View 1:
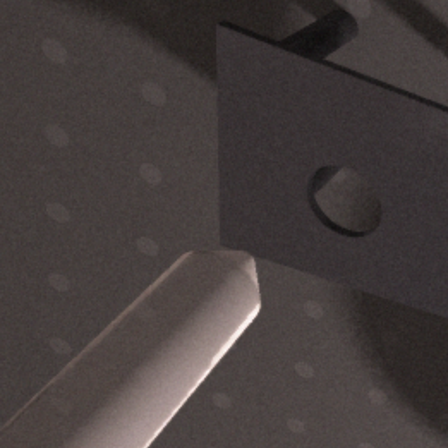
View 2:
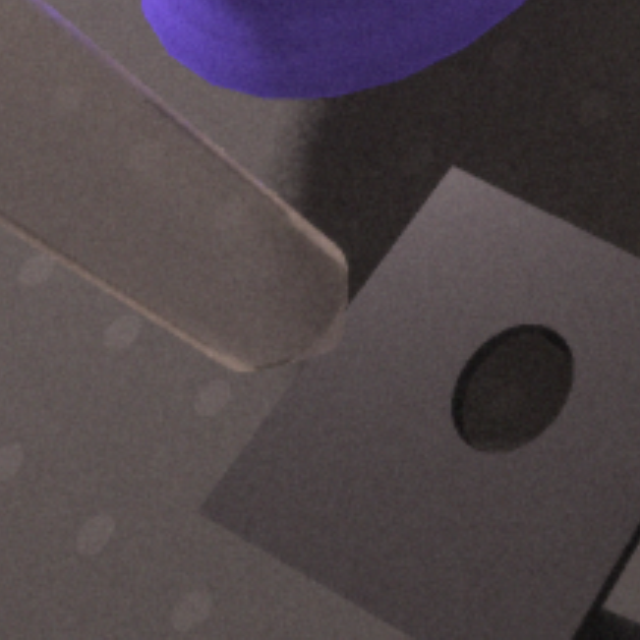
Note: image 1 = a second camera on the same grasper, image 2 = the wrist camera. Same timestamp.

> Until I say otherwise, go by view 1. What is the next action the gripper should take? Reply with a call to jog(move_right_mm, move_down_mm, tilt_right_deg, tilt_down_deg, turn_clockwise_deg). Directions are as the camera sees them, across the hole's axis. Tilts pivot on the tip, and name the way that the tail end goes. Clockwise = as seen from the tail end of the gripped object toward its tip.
jog(0.1, 4.5, 1, -2, 0)
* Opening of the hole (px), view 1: [344, 202]
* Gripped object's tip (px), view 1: [244, 259]
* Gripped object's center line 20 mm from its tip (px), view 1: [180, 328]
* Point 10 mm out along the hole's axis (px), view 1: [324, 222]
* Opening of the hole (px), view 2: [513, 387]
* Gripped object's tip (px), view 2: [326, 336]
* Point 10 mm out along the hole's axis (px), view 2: [474, 362]
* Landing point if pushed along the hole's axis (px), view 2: [499, 437]
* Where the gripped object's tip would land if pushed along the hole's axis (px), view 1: [334, 174]
